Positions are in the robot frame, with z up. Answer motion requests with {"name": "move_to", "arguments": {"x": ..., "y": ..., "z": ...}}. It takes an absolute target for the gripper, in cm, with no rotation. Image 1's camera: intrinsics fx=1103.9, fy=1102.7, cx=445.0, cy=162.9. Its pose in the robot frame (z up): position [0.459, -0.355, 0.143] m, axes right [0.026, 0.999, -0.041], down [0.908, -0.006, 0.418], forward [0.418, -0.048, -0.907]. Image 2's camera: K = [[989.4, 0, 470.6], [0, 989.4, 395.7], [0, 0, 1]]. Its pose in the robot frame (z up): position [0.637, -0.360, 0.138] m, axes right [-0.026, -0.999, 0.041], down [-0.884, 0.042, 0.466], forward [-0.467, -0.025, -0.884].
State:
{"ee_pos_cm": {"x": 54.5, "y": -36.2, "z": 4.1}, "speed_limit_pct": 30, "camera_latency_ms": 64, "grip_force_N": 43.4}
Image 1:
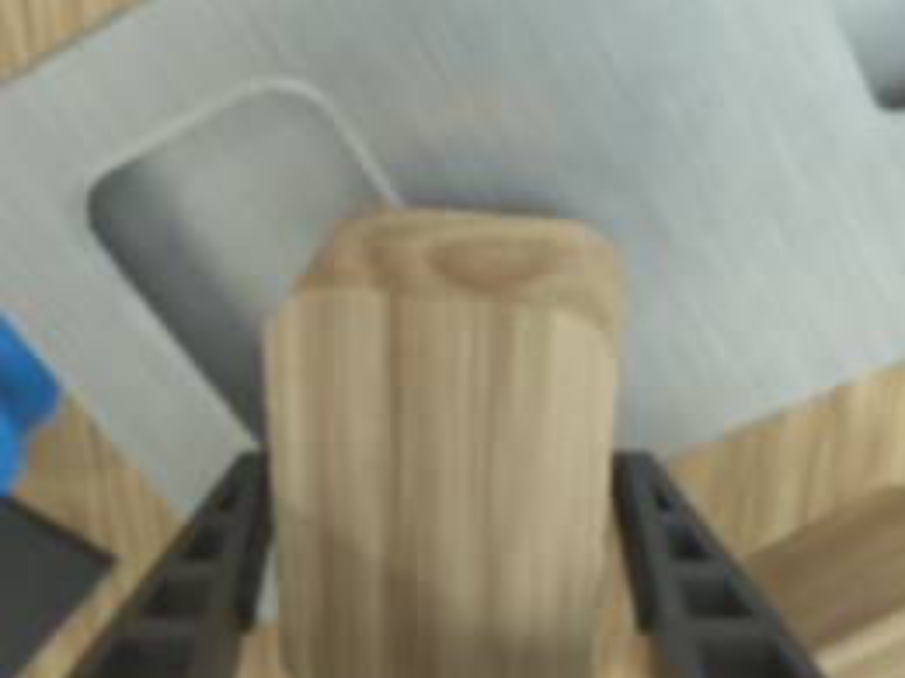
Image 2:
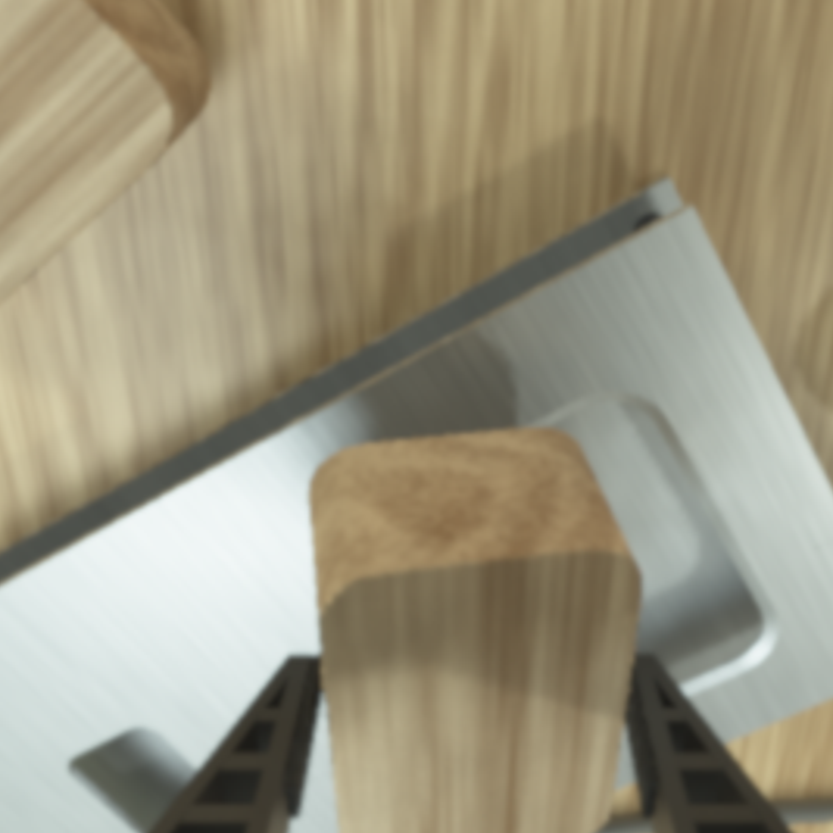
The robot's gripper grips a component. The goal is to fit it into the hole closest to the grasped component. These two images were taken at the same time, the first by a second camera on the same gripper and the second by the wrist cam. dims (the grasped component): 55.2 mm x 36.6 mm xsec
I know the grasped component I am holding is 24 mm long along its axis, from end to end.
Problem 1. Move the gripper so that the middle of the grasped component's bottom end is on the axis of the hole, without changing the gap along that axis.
{"name": "move_to", "arguments": {"x": 53.7, "y": -38.6, "z": 4.1}}
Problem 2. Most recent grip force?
43.4 N
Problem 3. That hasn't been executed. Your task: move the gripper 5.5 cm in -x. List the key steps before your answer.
Now at {"x": 54.5, "y": -36.2, "z": 4.1}
Move by {"x": -5.5, "y": 0.0, "z": 0.0}
x: 54.5 - 5.5 = 49.0
y: -36.2 + 0.0 = -36.2
z: 4.1 + 0.0 = 4.1
Answer: {"name": "move_to", "arguments": {"x": 49.0, "y": -36.2, "z": 4.1}}
